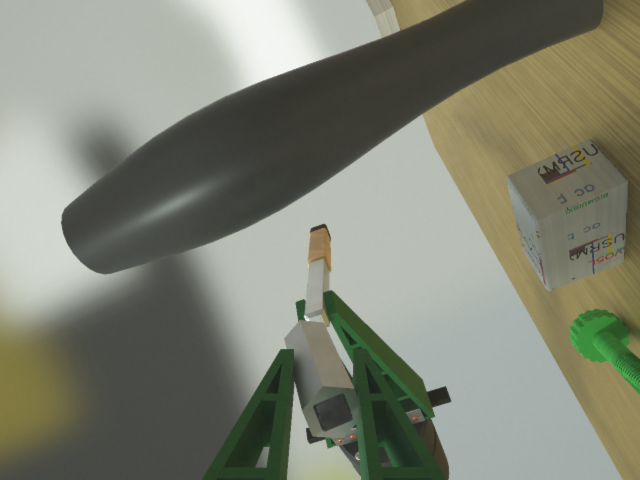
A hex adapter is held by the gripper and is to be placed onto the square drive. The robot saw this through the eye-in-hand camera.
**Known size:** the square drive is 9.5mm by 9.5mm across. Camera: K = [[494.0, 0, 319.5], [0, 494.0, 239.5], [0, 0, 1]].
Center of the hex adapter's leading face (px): (307, 340)
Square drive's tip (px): (317, 322)
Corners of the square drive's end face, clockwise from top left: (305, 317), (322, 312), (328, 326), (312, 332)
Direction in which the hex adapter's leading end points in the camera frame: [-0.18, -0.24, 0.96]
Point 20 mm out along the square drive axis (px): (316, 344)
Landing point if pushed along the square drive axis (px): (310, 307)
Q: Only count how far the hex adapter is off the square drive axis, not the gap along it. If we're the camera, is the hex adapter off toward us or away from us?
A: toward us
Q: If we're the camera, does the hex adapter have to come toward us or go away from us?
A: away from us
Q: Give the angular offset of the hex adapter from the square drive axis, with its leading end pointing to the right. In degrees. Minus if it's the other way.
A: -11
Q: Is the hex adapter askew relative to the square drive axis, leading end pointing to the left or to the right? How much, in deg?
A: Left, 11 deg
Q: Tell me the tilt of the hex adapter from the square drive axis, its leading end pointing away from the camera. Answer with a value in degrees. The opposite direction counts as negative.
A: +4
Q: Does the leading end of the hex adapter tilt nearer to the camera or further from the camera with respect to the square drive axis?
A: Further
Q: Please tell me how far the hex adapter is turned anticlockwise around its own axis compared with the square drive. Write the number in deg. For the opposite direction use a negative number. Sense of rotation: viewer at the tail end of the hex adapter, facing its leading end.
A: -1
